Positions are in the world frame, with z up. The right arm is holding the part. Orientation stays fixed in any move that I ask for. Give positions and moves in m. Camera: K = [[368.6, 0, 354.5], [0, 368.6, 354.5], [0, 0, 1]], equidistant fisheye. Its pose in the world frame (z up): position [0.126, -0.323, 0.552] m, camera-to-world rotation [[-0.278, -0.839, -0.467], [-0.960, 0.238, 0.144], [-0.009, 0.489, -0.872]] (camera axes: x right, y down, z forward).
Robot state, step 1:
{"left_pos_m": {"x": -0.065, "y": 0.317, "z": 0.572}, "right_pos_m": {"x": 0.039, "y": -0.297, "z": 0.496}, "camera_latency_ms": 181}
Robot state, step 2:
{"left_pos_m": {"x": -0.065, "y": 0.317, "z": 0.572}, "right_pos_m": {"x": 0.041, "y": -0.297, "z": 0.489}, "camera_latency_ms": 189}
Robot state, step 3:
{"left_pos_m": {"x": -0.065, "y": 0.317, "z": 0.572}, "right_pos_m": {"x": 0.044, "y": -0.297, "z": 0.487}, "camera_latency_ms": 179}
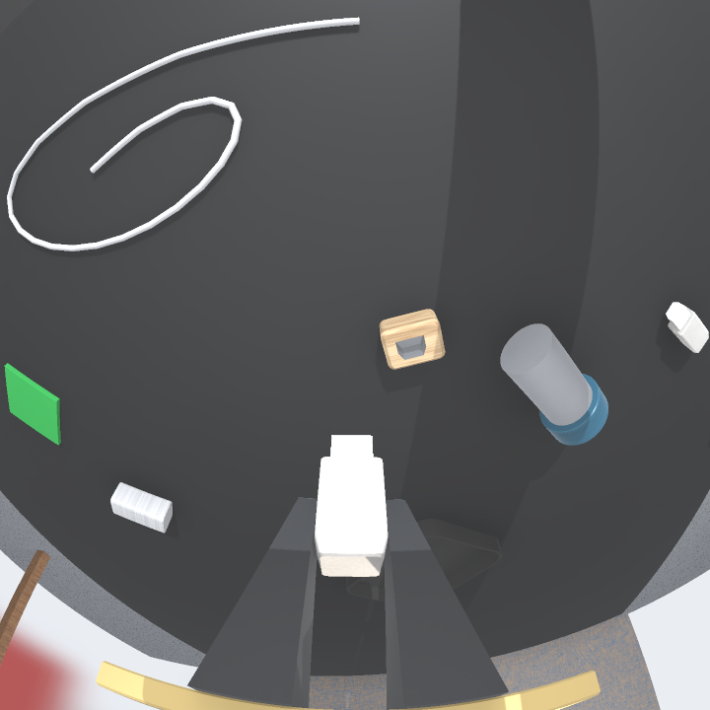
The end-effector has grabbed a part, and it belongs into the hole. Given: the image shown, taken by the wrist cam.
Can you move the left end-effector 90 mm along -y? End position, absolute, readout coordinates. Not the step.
{"x": -0.065, "y": 0.227, "z": 0.572}
